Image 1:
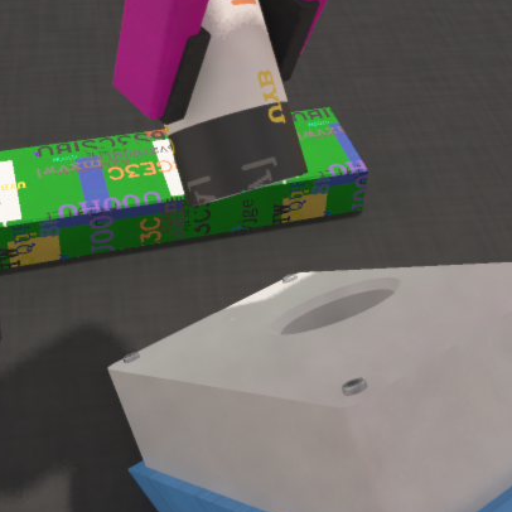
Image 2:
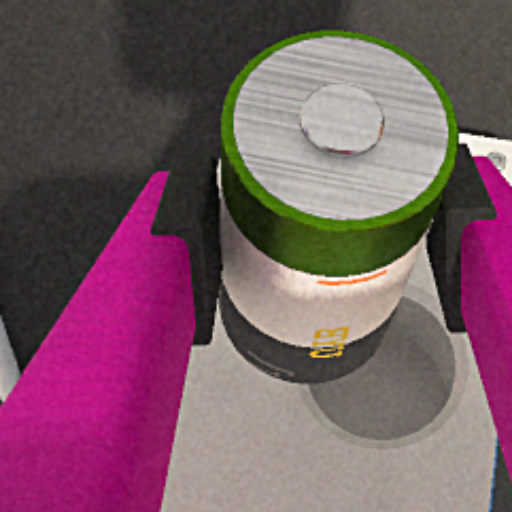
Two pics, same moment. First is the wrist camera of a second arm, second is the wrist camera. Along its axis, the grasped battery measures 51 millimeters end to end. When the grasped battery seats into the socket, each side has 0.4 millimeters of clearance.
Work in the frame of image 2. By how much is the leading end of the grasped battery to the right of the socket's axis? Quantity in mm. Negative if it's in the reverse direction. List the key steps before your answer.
Tip at (305, 299), socket at (380, 359)
Gap along the axis ≈ 30.8 mm
Pushed straight in, it lands at (312, 363)
Its miss has a component of 68.2 px to the left
Scale that way ≈ 5.69 px/mm
Offset = 68.2 / 5.69 = 12.0 mm
Answer: -12.0

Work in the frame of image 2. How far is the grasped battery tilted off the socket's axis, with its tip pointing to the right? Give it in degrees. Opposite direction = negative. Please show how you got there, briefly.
Tip at (305, 299)
50 mm back along its center line: (341, 122)
If it were straight, that would be at (289, 128)
The difference has a component of 52.3 px to the right
At about 9.24 px/mm, that's 52.3 / 9.24 = 5.7 mm
Its rear end leans asin(5.7 / 50) = 7° that way, so its tip points to the left
Answer: -7

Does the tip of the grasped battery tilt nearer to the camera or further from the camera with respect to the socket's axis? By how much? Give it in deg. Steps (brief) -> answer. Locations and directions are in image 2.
Tip at (305, 299)
50 mm back along its center line: (341, 122)
If it were straight, that would be at (289, 128)
The difference has a component of 6.8 px further from the camera
At about 7.89 px/mm, that's 6.8 / 7.89 = 0.9 mm
Its rear end leans asin(0.9 / 50) = 1° that way, so its tip points nearer to the camera
Answer: 1° nearer
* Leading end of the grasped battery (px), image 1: (248, 190)
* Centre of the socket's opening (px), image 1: (334, 305)
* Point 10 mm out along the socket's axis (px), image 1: (318, 262)
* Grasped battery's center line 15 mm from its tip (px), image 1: (228, 121)
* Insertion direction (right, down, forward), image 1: [0.35, 0.93, 0.07]
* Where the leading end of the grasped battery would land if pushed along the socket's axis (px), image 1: (300, 327)

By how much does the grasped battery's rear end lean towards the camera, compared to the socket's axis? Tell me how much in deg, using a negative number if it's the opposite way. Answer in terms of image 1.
-5
